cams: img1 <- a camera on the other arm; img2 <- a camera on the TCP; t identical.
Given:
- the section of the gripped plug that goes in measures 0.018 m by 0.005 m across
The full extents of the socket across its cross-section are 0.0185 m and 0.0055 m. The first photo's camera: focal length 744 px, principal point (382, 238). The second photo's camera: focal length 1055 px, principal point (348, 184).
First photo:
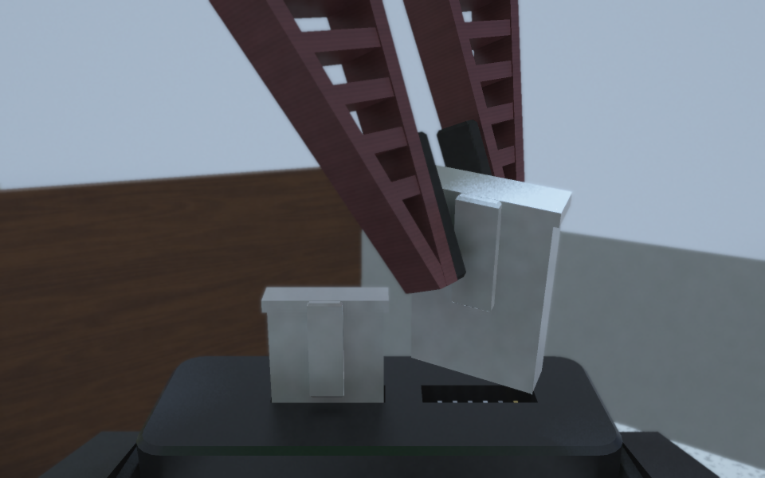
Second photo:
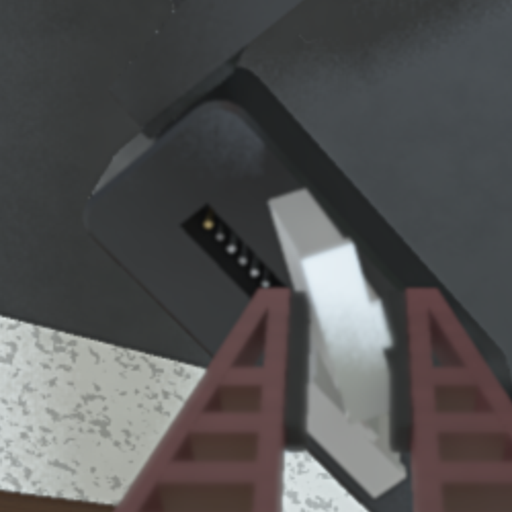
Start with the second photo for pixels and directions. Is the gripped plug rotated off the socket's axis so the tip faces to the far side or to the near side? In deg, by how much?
Far side, 10°
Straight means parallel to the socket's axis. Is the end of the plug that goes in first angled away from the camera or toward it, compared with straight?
away
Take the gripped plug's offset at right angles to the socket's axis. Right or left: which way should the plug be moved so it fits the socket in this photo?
left
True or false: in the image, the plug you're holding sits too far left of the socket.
False
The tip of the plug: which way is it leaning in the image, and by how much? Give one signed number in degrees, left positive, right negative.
10°
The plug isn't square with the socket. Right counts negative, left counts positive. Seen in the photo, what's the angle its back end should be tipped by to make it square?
10°
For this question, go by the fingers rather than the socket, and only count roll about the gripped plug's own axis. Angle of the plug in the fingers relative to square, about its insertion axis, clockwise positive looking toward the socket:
-15°
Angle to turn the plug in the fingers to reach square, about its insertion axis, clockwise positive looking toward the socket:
+15°
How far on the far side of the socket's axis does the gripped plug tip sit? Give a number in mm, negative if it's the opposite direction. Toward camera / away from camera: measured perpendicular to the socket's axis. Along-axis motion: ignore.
-7.5
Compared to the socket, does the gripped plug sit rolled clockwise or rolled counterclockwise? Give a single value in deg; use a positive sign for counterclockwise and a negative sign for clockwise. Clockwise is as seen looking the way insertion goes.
-25
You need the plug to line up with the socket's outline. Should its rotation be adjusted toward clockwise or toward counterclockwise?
It should be adjusted toward counterclockwise.
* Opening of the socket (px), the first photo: (478, 393)
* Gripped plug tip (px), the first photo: (475, 365)
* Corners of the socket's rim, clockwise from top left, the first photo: (420, 385), (531, 385), (538, 402), (422, 402)
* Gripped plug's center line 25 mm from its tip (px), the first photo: (485, 217)
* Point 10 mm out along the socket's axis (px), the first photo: (480, 338)
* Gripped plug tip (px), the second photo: (305, 257)
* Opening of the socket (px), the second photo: (236, 259)
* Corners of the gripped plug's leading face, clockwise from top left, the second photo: (268, 200), (304, 188), (340, 312), (305, 324)
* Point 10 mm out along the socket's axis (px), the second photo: (229, 291)
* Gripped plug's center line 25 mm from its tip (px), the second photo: (343, 321)
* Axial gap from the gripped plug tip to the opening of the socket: 11.5 mm
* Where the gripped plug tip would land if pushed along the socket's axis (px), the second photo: (308, 222)
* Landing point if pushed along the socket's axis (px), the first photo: (472, 434)
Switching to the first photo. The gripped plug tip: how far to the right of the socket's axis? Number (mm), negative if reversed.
-0.6
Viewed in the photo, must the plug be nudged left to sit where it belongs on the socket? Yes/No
No
